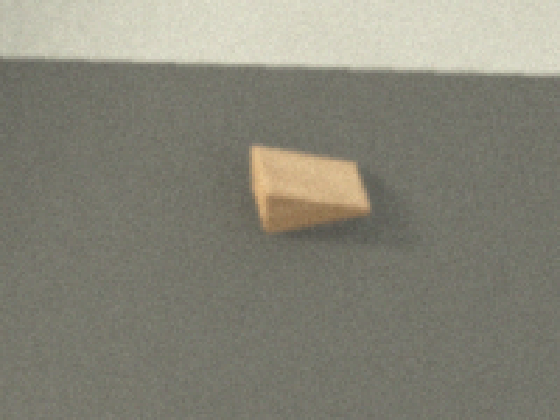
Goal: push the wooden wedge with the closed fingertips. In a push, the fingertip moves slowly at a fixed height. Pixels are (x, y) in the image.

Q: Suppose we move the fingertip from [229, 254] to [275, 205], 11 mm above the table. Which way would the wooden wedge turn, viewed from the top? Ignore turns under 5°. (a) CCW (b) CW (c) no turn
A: c
